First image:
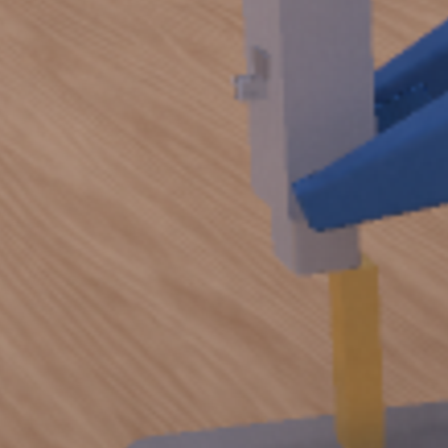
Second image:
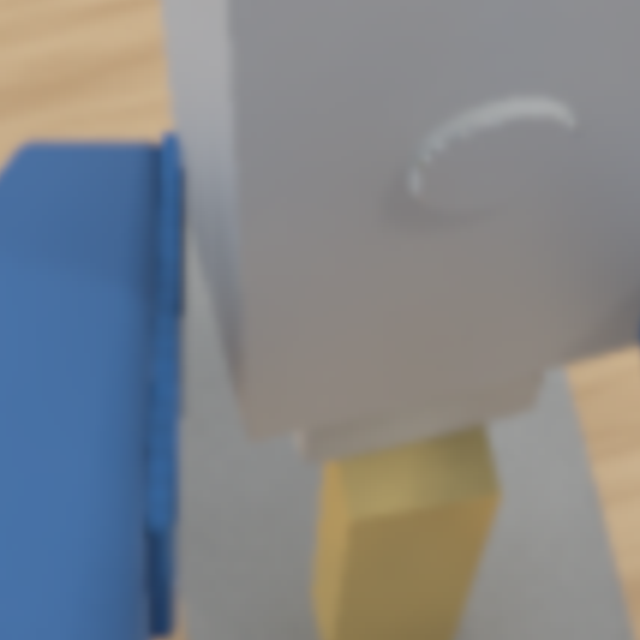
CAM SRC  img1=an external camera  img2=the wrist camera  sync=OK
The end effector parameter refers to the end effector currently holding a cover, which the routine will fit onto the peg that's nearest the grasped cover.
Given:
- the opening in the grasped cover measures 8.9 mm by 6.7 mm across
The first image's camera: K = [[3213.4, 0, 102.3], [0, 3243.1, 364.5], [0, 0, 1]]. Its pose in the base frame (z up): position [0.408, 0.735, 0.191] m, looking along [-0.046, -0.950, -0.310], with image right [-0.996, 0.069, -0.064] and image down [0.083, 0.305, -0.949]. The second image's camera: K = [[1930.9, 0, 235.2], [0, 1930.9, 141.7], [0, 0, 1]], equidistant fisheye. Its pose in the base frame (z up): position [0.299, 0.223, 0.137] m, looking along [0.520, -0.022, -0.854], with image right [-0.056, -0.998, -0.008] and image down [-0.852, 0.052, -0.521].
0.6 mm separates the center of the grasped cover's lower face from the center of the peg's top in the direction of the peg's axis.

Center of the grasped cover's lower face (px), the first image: (316, 261)
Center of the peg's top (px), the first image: (352, 261)
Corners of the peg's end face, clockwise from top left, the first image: (328, 256), (365, 252), (378, 265), (340, 270)
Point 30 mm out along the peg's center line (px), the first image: (345, 88)
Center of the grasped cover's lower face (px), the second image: (395, 349)
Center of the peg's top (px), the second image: (414, 454)
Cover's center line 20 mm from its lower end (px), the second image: (415, 174)
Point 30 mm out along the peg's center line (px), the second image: (466, 187)
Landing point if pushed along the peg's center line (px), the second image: (394, 354)
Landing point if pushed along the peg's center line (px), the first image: (316, 265)
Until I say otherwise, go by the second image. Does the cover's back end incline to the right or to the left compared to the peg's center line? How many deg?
1 deg left
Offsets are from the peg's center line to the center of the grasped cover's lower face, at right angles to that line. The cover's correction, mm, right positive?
2.1 mm
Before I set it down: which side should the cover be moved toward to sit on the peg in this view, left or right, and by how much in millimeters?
Right, 2.1 millimeters
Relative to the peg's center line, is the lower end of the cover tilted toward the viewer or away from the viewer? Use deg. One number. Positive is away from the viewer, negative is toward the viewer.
0
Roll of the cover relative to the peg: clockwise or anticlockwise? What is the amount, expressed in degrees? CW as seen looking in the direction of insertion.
4 deg anticlockwise
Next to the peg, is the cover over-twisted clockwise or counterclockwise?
counterclockwise
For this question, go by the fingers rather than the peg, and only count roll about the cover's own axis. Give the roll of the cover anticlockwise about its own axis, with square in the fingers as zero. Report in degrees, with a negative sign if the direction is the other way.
14
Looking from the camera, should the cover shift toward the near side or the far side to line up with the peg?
Near side
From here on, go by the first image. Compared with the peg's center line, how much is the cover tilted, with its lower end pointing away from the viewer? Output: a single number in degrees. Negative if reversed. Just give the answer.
1
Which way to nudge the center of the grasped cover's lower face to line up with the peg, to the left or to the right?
Right
